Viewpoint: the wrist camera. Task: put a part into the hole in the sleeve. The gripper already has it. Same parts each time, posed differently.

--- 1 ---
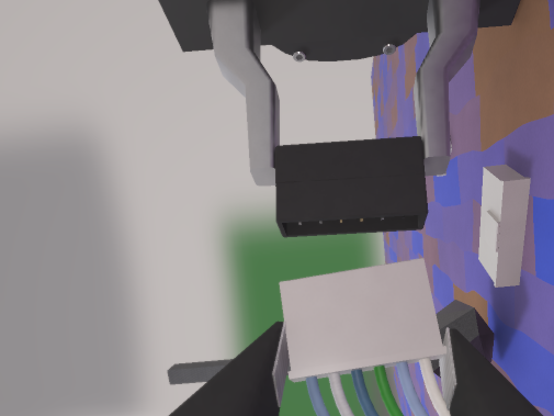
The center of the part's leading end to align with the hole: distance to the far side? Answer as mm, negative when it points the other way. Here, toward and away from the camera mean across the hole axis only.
3.1
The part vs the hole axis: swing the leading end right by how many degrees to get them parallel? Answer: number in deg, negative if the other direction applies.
7
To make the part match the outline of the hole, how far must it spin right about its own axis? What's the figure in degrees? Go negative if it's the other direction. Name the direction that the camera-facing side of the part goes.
0
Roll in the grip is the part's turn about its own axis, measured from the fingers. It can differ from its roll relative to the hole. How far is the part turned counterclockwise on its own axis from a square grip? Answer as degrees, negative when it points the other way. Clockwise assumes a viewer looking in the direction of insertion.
0
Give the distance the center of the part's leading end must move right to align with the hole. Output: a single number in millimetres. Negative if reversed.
0.7
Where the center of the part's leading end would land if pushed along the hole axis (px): [349, 221]

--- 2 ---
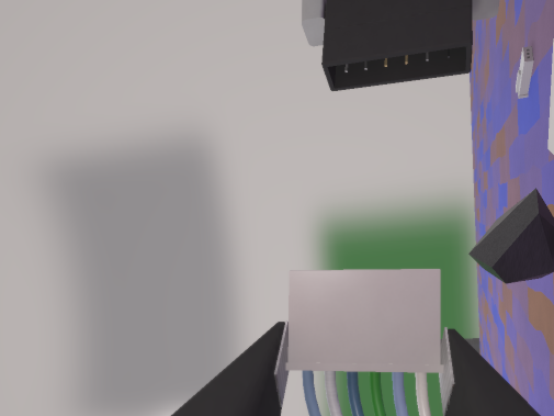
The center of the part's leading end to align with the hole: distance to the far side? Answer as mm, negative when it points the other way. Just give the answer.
-1.3
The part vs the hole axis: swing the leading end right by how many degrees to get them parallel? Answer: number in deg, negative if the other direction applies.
2
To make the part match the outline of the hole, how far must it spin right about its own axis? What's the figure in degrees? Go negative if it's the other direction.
-8
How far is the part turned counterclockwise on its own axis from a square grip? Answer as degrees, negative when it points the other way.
2
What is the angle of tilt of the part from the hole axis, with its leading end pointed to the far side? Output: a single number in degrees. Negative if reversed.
-11
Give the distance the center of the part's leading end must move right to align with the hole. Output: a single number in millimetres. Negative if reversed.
6.8
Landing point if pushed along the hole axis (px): [372, 72]

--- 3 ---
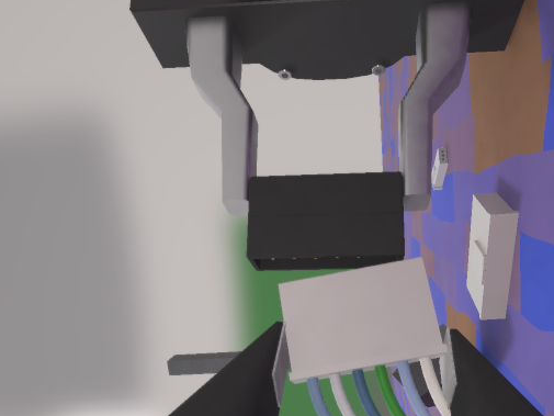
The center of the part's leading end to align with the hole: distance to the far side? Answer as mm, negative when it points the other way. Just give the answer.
0.4
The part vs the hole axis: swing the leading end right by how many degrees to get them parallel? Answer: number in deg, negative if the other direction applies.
10
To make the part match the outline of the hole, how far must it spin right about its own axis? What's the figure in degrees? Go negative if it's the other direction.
0
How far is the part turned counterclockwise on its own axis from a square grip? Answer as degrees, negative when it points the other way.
0
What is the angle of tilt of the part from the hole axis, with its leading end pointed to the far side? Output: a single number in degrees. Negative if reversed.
1
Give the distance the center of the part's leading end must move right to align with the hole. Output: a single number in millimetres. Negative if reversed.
-6.6
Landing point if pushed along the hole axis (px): [349, 262]

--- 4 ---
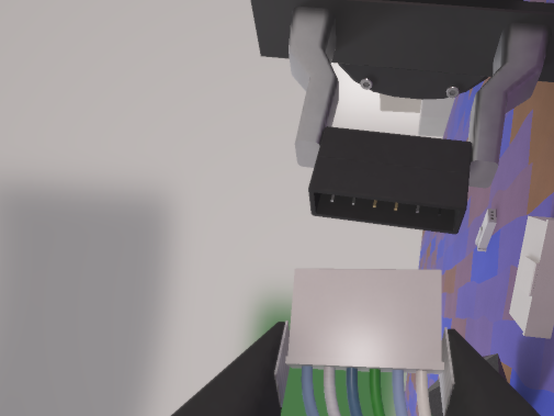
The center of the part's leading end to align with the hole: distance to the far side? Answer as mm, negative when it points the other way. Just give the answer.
-6.6
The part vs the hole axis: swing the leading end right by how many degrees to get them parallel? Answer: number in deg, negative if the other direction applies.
8
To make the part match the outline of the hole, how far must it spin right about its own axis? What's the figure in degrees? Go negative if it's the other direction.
4
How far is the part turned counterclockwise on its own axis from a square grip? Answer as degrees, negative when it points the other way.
4
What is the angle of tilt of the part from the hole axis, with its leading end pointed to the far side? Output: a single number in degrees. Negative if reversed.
-13
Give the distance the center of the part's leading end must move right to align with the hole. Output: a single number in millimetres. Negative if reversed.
1.5
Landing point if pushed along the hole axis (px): [376, 225]

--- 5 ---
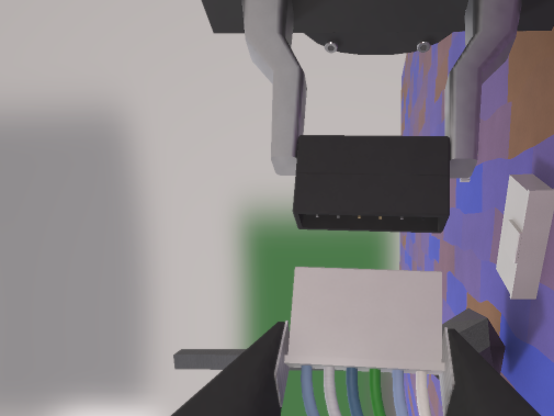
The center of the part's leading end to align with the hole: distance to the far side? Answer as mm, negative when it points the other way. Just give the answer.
0.0
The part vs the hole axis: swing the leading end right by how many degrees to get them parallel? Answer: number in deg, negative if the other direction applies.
0
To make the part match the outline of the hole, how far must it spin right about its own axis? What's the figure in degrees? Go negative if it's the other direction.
0
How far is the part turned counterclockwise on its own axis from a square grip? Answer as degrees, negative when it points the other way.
0
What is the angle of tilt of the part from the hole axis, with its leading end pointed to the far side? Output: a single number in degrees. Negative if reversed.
0
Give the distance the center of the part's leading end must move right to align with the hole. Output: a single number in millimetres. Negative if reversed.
0.0
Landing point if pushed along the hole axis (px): [369, 222]

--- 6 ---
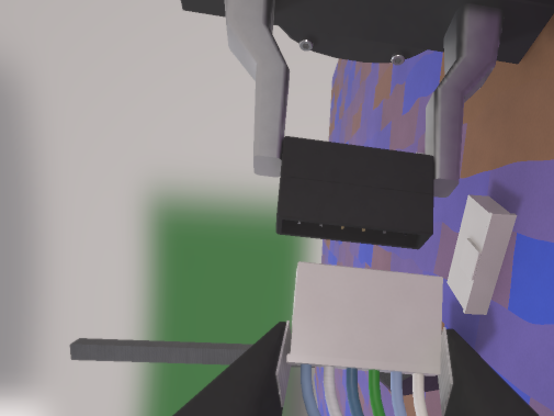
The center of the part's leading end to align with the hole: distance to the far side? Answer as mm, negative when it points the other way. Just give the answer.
-0.6
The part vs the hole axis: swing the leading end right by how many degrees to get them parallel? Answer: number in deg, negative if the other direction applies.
-1
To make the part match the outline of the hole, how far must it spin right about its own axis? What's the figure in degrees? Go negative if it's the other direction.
0
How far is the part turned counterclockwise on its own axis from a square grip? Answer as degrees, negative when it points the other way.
-11
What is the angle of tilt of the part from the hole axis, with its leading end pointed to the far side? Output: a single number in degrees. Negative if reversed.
-3
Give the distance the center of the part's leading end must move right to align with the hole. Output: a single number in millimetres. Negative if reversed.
-4.9
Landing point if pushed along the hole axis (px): [370, 235]

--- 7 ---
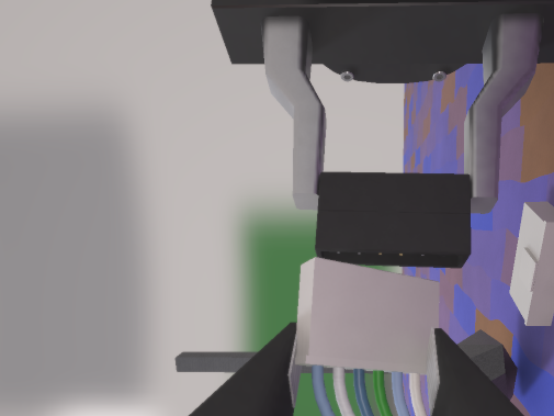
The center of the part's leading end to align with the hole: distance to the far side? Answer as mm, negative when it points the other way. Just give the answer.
5.4
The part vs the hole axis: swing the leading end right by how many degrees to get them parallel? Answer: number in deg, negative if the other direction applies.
0
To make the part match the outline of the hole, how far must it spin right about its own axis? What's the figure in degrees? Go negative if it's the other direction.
-31
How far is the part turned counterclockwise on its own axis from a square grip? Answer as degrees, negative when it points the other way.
-31
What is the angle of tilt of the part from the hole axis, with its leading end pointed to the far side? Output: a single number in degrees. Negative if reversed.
-4
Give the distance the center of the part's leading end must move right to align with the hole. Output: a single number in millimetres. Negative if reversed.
4.8
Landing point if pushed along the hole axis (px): [373, 251]

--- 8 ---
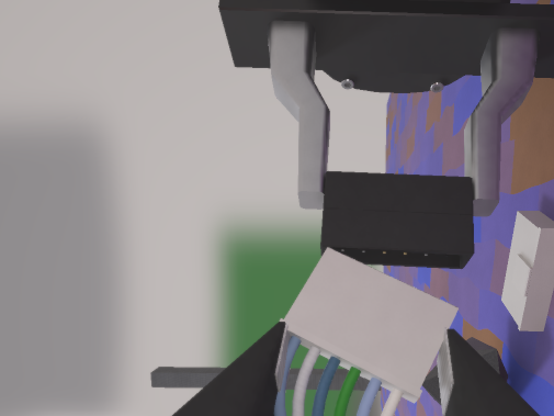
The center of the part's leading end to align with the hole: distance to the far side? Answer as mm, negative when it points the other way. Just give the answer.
2.9
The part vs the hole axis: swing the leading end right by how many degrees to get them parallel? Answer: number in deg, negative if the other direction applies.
-25
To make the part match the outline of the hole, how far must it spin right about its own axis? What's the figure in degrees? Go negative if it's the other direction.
3
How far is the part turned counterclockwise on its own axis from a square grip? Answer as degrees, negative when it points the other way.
-1
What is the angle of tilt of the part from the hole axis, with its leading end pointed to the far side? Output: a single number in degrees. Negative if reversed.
6
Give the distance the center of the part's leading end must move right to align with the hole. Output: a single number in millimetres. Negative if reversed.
1.1
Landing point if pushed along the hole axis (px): [390, 254]
